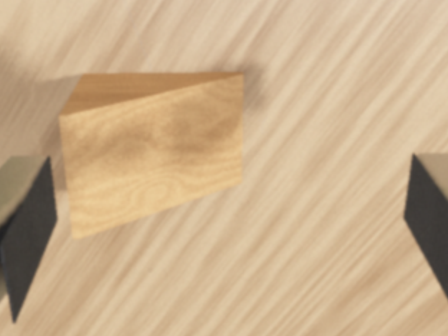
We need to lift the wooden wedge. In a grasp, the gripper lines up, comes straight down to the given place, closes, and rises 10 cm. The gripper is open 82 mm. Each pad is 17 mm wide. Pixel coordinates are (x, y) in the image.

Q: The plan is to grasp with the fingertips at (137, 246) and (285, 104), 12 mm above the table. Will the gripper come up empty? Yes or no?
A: Yes
